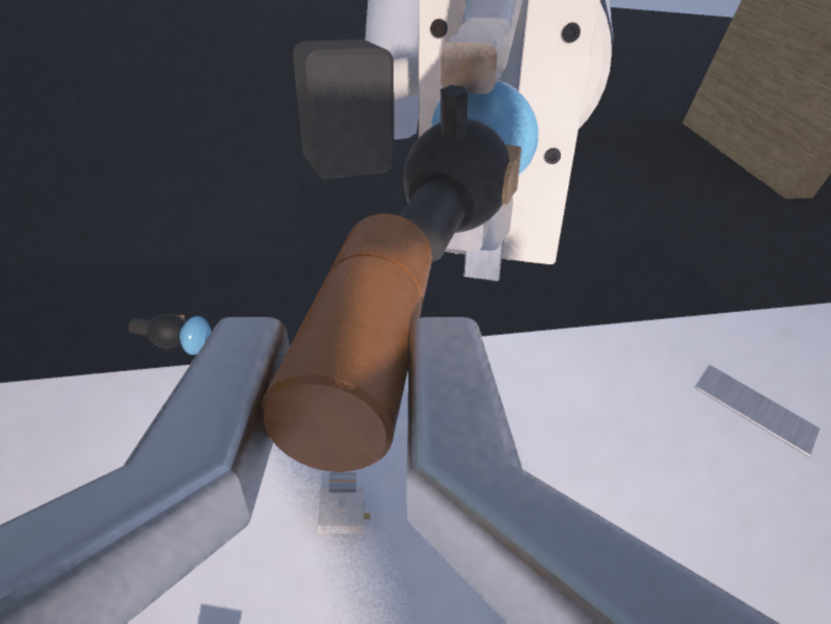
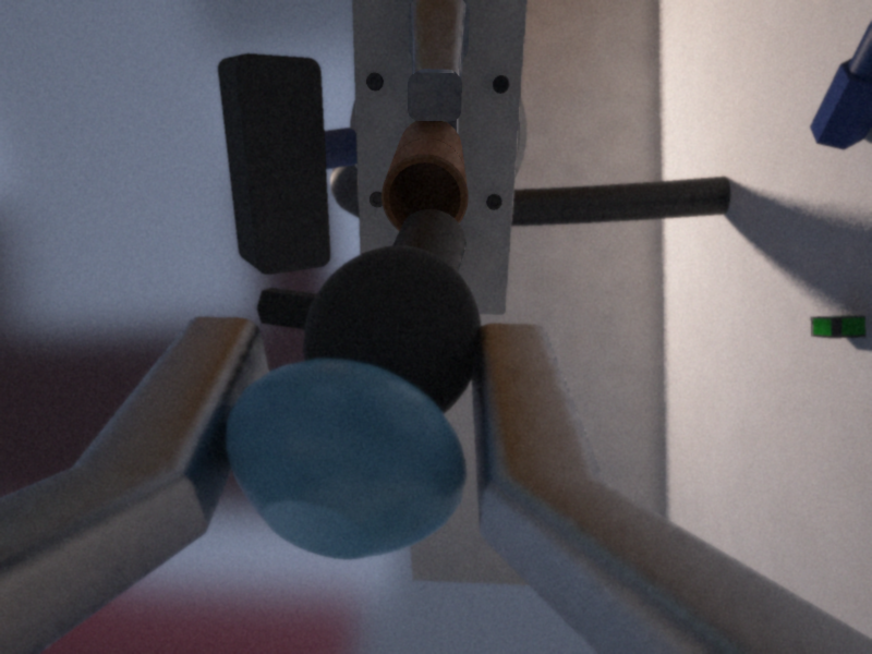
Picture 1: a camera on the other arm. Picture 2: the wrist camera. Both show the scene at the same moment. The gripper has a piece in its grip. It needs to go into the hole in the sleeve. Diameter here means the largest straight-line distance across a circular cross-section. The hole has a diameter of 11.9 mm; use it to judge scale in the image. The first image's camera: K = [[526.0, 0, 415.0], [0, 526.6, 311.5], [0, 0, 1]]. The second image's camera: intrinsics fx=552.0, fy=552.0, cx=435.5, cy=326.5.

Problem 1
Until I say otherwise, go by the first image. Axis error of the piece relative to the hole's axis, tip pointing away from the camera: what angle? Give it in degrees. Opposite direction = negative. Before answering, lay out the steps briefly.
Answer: Tip at (416, 241)
30 mm back along its center line: (468, 158)
If it were straight, that would be at (433, 181)
The difference has a component of 34.8 px closer to the camera
At about 4.42 px/mm, that's 34.8 / 4.42 = 7.9 mm
Its tail end leans asin(7.9 / 30) = 15° that way, so its tip points farther from the camera
So: 15
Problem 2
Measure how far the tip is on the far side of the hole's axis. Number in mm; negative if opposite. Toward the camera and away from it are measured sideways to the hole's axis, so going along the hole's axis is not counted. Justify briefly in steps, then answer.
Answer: The first image: tip at (416, 241), hole at (388, 253)
The second image: tip at (433, 237), hole at (424, 199)
Let g be the gap along the axis, d the offset away from the first image's camera, and s the offset to the right in the first image
s ≈ 4.0 mm
In the first image it looks 3.7 mm out along the axis: 0.5 g - 0.86 d + 0.04 s = 3.7
In the second image it looks 2.1 mm across the axis (right is positive): 0.92 d + 0.38 s = 2.1
Solving: g = 8.2 mm, d = 0.6 mm
So: 0.6
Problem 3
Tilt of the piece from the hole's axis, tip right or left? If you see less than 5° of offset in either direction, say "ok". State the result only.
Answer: left
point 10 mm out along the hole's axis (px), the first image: (398, 227)
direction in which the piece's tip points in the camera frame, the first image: [-0.37, 0.68, -0.63]
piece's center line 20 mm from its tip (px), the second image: (400, 323)
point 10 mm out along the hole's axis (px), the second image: (422, 218)
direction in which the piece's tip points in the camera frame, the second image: [0.22, -0.67, 0.70]
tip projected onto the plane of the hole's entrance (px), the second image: (434, 220)
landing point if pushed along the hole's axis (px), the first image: (410, 263)
